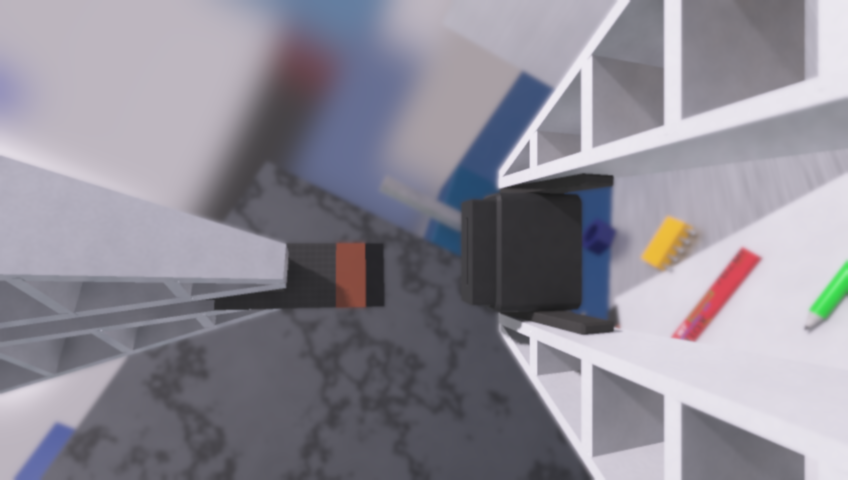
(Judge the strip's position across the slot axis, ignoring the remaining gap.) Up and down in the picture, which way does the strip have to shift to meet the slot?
Up
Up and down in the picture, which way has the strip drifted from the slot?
Down
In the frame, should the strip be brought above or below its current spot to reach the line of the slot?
Above
